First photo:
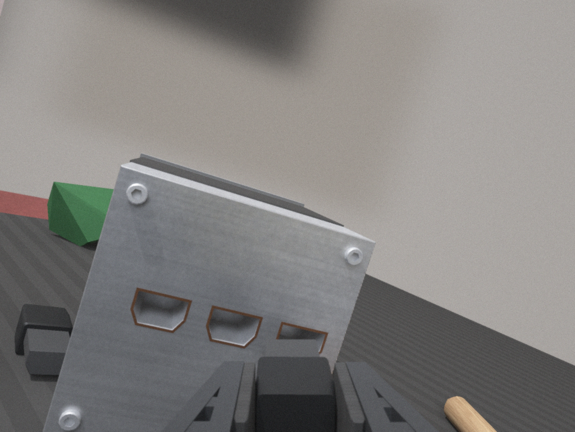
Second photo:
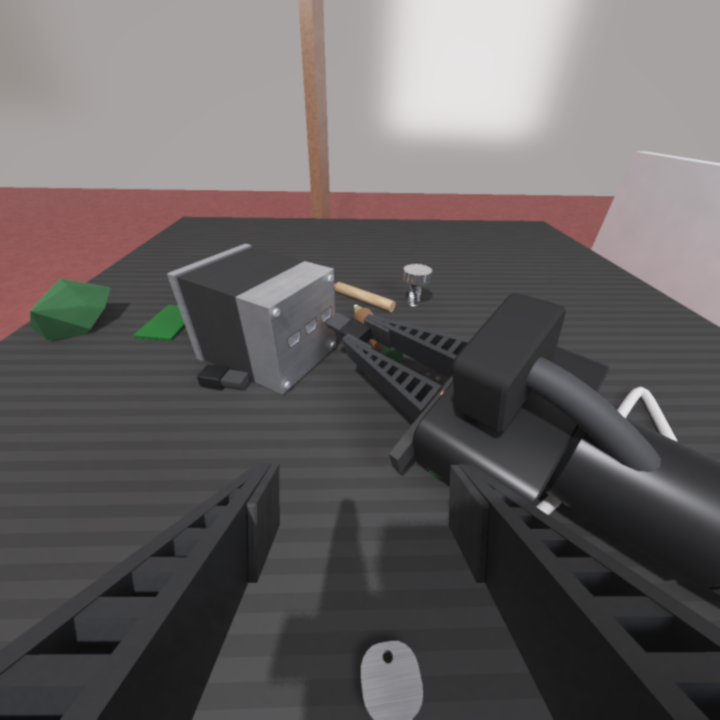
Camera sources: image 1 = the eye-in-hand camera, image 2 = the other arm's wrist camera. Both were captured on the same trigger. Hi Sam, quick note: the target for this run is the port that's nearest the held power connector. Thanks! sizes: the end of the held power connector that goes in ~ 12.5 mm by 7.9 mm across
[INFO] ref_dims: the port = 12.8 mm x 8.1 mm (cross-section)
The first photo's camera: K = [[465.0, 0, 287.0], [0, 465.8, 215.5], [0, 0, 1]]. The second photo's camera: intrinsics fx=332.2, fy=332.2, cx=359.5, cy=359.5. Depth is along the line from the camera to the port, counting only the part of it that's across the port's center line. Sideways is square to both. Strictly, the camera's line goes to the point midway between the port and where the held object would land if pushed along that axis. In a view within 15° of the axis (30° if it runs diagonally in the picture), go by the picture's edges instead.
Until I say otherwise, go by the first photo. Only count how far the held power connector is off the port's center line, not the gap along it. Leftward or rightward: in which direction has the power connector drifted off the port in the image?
Leftward

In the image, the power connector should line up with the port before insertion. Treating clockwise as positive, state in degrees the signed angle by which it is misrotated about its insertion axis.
-17.1°

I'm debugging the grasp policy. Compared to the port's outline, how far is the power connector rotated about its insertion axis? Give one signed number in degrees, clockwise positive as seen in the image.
-17.1°

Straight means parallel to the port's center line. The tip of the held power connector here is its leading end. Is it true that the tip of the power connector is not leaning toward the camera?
Yes

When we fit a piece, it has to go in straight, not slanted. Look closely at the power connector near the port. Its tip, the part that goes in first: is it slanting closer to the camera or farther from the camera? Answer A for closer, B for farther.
B

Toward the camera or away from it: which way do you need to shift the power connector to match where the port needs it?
Away

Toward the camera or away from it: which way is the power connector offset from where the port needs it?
Toward

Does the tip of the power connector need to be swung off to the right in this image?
No.

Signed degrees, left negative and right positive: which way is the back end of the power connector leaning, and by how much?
-9.0°
